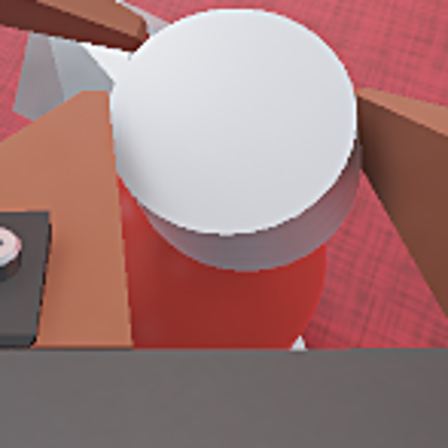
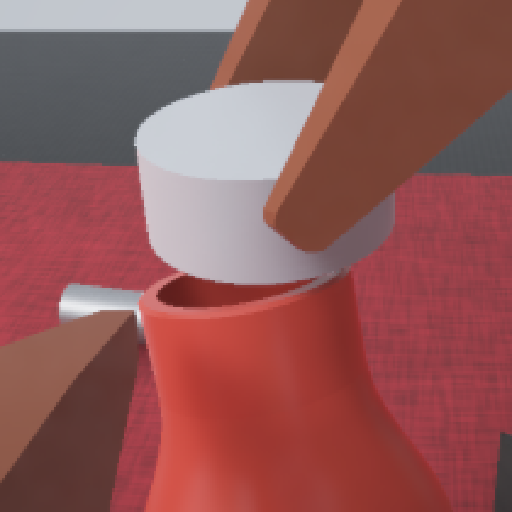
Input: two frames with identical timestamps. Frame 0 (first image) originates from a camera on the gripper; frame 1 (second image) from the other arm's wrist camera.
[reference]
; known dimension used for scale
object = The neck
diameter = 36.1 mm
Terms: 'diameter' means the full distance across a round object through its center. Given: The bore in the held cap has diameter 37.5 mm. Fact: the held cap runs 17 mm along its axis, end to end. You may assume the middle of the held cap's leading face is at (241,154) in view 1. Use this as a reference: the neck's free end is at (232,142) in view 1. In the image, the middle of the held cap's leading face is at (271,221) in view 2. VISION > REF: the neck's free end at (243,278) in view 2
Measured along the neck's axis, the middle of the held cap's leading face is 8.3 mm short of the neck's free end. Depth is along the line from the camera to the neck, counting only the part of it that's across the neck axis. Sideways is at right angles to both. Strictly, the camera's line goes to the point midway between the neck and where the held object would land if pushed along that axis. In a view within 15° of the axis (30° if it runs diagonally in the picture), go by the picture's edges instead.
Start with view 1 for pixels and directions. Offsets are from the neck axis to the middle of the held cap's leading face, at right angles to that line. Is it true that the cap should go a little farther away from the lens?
Yes
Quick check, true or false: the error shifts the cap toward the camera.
True
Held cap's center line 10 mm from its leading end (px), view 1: (232,130)
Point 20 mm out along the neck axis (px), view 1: (246,90)
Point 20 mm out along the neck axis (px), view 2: (220,162)
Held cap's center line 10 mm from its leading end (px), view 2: (266,167)
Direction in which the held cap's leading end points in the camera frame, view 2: [0.09, 0.93, 0.37]
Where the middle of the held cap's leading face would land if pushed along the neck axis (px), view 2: (280,268)
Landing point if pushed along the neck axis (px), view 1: (235,174)
